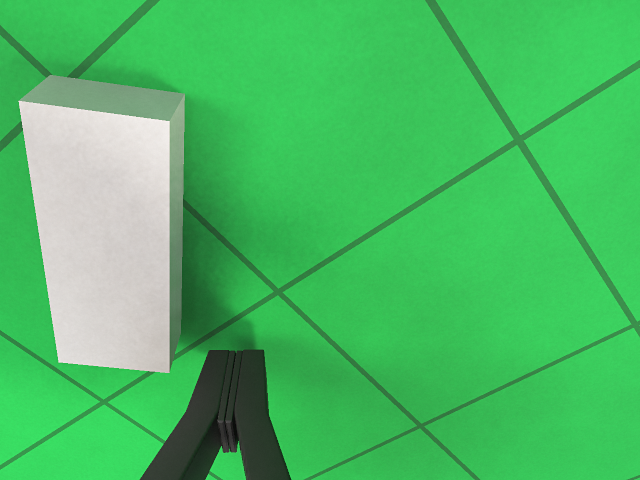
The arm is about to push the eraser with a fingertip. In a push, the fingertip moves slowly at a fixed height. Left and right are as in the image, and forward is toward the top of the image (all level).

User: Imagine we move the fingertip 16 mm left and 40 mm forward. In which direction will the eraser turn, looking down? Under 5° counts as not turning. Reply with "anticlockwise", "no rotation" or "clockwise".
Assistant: no rotation
